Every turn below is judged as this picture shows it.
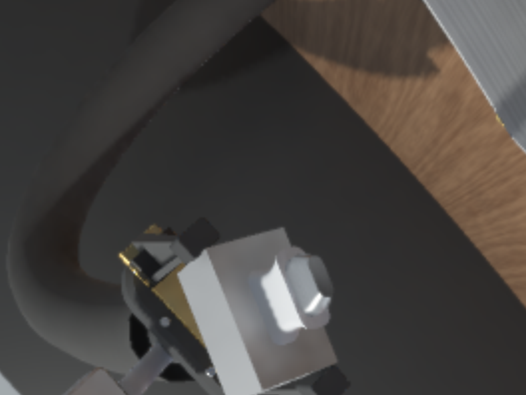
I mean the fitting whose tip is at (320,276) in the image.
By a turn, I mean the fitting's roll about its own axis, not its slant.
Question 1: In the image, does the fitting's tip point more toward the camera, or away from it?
toward

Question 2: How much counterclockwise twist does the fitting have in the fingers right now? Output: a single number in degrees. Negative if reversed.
-24
